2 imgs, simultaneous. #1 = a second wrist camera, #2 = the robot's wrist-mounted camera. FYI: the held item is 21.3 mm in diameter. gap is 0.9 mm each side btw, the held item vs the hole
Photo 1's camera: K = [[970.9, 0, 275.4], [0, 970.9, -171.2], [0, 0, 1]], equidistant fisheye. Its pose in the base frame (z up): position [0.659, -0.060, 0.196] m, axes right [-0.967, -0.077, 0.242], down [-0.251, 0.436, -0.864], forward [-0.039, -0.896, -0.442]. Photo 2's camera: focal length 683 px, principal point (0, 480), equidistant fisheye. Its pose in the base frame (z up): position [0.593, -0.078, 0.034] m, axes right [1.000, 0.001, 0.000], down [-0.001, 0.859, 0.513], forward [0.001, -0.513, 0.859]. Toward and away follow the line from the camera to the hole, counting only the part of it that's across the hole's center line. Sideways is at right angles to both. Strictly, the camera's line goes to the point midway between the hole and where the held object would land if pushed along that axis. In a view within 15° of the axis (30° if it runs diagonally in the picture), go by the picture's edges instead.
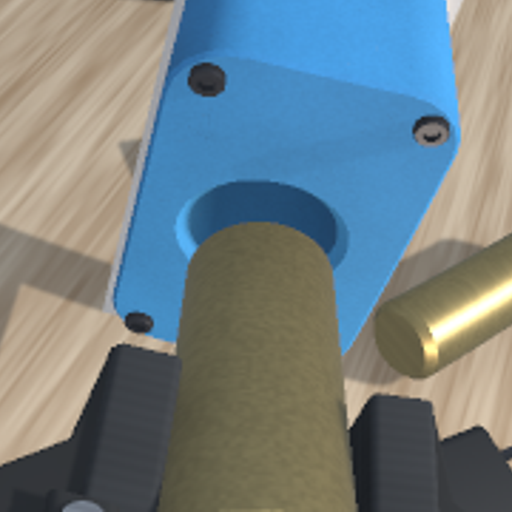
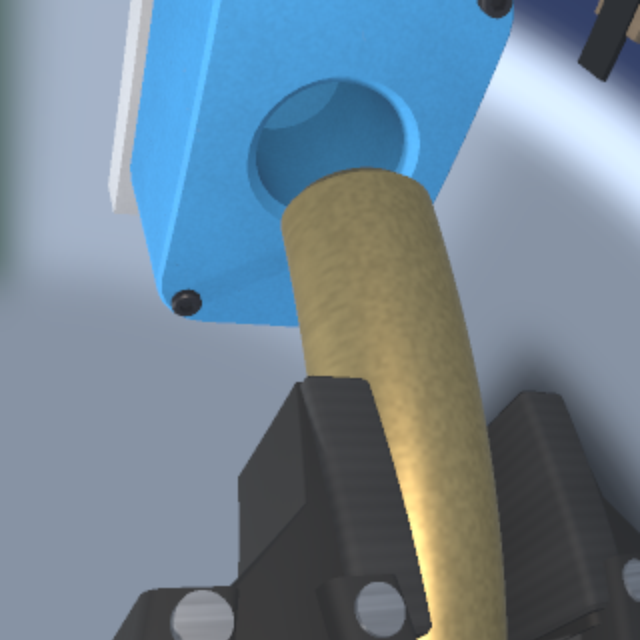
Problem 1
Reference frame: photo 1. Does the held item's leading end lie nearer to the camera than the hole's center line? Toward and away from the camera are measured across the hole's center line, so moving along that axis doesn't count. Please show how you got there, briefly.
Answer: Photo 1: tip at (259, 275), hole at (261, 238)
Photo 2: tip at (353, 205), hole at (336, 158)
Let g be the gap along the axis, d the offset away from photo 1's camera, and s the offset to the right in photo 1
s ≈ 0.4 mm
In photo 1 it looks 5.6 mm out along the axis: 0.77 g + 0.64 d = 5.6
In photo 2 it looks 6.5 mm out along the axis: 0.64 g - 0.62 d - 0.46 s = 6.5
Solving: g = 8.7 mm, d = -1.8 mm
Answer: yes

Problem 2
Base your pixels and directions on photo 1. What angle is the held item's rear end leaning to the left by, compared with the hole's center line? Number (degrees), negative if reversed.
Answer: -3

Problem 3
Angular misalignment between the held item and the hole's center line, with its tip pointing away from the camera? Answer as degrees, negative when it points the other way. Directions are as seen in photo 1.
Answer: 19
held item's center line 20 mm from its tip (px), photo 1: (257, 359)
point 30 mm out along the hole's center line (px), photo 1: (241, 403)
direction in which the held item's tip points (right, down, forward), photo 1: [0.00, -0.13, 0.99]
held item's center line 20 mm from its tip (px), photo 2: (385, 342)
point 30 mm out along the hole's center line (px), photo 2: (420, 309)
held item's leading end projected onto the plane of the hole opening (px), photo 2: (332, 168)
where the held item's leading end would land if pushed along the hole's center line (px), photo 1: (264, 231)

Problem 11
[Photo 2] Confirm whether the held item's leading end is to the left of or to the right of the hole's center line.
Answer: left

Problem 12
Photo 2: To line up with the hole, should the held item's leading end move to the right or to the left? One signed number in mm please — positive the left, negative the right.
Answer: -1.3
